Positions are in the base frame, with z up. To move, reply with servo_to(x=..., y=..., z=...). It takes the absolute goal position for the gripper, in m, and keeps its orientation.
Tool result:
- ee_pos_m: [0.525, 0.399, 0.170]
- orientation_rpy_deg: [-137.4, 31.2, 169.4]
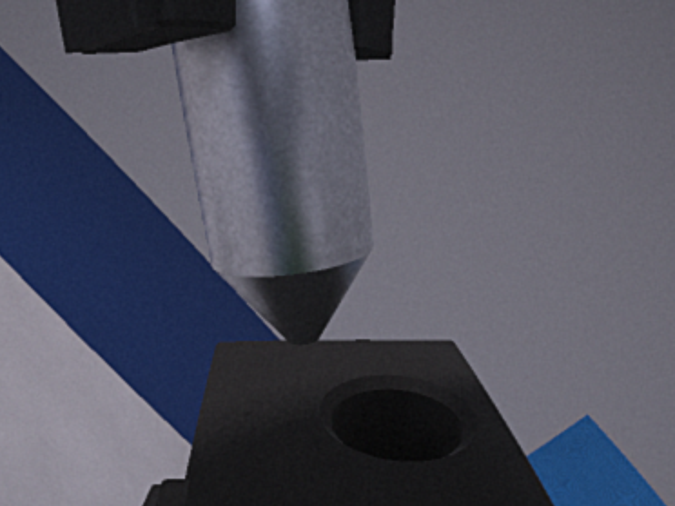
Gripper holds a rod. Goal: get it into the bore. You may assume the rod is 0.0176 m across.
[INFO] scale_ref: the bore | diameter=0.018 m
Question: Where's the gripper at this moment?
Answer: [0.525, 0.399, 0.170]
